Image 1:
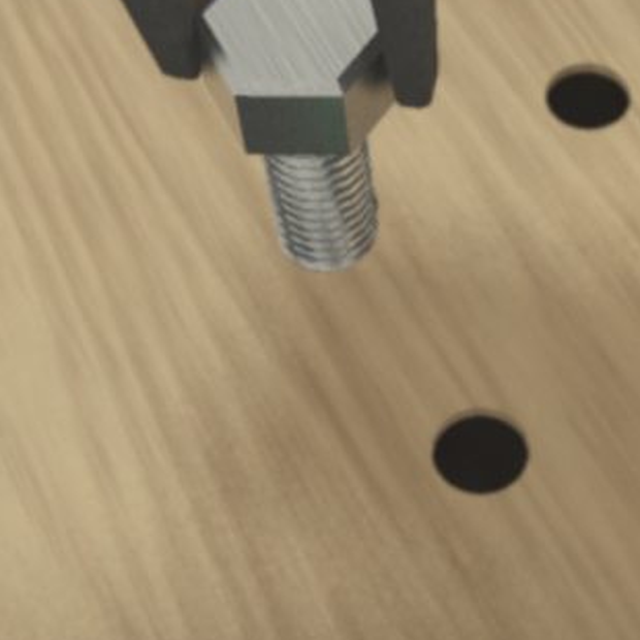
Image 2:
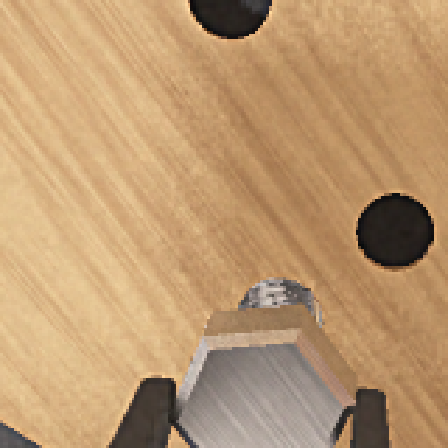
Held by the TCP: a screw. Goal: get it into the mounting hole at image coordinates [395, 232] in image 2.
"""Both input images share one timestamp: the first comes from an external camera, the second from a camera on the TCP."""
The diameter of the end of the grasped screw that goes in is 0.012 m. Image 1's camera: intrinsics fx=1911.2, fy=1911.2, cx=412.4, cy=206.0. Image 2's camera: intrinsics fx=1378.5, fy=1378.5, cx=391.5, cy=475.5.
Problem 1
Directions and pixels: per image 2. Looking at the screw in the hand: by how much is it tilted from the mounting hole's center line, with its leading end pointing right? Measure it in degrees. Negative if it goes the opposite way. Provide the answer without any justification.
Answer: +0.9
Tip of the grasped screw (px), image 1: [328, 232]
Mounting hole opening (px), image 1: [480, 450]
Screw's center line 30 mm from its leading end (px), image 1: [303, 66]
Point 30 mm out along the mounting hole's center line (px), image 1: [478, 334]
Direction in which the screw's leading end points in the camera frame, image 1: [0.05, 0.58, 0.81]
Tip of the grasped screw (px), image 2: [280, 317]
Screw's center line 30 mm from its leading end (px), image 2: [265, 391]
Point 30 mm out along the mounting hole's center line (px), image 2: [401, 279]
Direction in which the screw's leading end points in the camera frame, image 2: [-0.02, -0.40, 0.92]
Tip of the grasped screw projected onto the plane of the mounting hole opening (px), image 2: [292, 232]
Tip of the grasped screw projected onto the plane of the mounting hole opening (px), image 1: [353, 436]
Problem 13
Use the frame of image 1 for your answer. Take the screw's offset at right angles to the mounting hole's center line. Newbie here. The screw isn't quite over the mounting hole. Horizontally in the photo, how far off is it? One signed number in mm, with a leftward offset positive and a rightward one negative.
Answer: +17.1 mm
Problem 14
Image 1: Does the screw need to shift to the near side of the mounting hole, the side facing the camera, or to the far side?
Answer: near
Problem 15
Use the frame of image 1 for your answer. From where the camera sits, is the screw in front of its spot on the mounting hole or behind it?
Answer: behind
